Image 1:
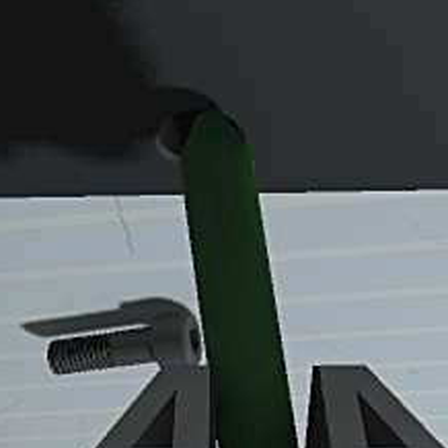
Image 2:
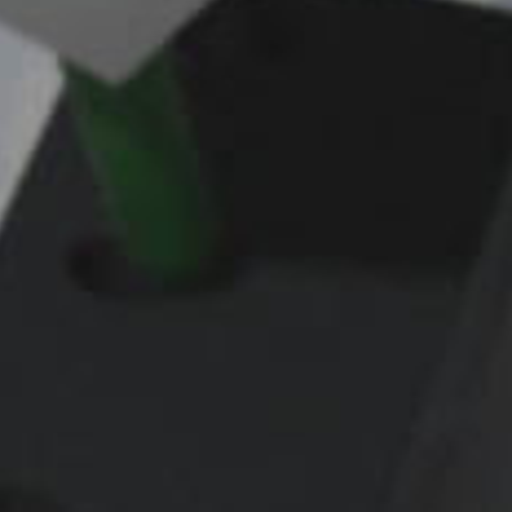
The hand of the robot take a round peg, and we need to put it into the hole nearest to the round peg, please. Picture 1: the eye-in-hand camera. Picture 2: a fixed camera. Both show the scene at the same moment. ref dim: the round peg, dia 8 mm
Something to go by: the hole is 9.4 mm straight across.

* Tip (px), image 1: (209, 115)
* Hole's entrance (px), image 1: (199, 140)
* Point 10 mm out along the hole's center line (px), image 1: (198, 211)
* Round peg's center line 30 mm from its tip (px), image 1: (249, 388)
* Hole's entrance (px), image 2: (129, 263)
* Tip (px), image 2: (185, 280)
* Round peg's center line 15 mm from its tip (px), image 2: (137, 137)
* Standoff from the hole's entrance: 0.6 mm
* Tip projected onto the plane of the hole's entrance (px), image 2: (185, 286)
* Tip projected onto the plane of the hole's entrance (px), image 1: (209, 111)
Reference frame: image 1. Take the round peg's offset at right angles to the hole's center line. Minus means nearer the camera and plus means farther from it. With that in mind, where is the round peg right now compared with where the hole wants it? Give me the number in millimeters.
-5.0 mm
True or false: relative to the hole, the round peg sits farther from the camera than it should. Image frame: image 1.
False
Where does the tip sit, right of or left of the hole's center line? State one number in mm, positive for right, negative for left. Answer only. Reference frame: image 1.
+1.0
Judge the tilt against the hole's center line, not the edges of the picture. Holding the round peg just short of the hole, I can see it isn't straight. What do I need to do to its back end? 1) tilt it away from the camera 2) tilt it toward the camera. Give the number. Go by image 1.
2
